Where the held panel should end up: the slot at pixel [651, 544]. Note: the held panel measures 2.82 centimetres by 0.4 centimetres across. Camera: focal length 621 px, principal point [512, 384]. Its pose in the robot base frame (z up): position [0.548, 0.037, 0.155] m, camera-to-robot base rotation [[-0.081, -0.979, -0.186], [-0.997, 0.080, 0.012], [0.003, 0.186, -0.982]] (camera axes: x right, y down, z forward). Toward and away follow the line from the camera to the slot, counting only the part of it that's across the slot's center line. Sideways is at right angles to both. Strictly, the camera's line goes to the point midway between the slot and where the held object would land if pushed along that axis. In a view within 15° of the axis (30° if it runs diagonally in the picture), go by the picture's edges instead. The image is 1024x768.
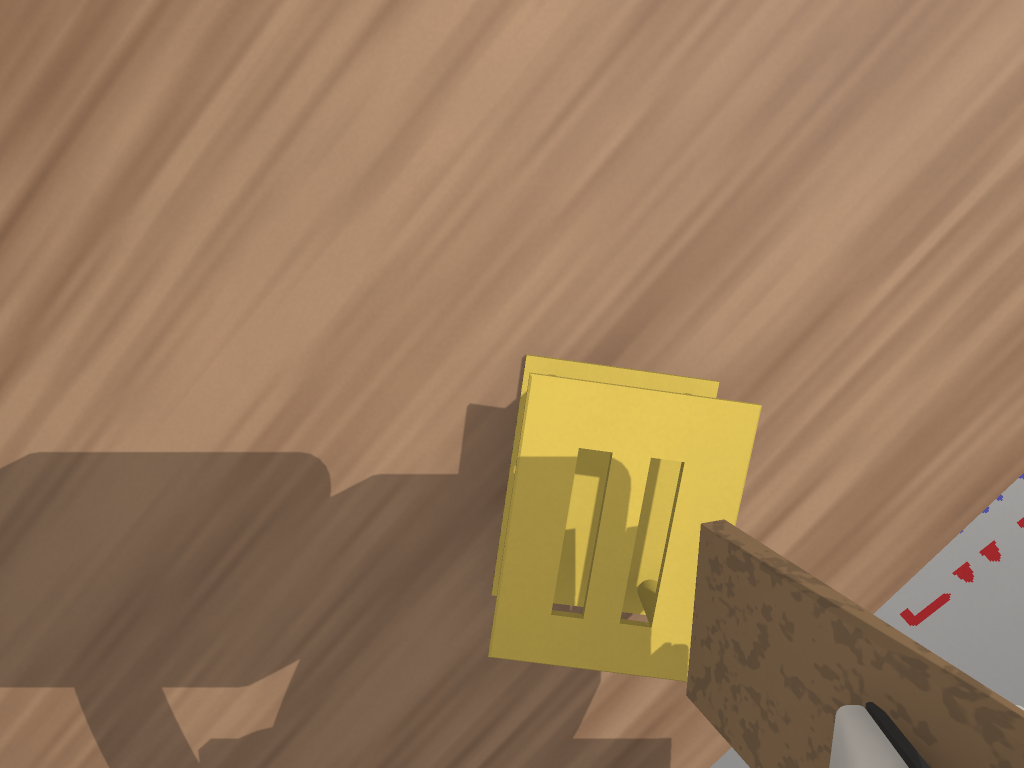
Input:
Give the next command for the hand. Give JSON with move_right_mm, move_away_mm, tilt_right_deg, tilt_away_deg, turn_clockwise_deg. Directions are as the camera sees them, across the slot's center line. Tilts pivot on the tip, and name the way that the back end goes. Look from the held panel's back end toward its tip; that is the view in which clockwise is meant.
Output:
{"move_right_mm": -2.5, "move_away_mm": -5.9, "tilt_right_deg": -16, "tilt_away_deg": -12, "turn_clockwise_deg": 8}
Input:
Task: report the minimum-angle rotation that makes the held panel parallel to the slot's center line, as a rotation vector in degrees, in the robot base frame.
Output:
[-20, 4, 0]
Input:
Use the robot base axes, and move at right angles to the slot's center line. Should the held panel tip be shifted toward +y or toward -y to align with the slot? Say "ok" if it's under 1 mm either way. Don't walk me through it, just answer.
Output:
+y
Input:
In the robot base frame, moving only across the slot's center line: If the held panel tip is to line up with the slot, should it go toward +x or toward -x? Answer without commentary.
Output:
+x
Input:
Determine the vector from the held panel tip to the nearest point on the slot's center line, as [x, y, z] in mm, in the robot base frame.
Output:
[4.4, 4.7, 0.0]
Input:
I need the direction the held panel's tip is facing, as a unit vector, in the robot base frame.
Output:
[0.07, 0.34, -0.94]
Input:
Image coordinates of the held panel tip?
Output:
[703, 609]
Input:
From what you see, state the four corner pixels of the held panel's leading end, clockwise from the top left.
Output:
[699, 522], [723, 518], [707, 688], [685, 694]
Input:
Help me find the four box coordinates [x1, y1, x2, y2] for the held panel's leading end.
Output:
[685, 518, 723, 694]
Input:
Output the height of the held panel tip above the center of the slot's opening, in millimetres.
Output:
13.0
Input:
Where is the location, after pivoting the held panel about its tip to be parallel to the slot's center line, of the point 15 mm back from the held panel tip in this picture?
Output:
[741, 675]
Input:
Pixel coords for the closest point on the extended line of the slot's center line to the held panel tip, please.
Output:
[671, 584]
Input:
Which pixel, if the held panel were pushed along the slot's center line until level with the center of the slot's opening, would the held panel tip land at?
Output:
[680, 567]
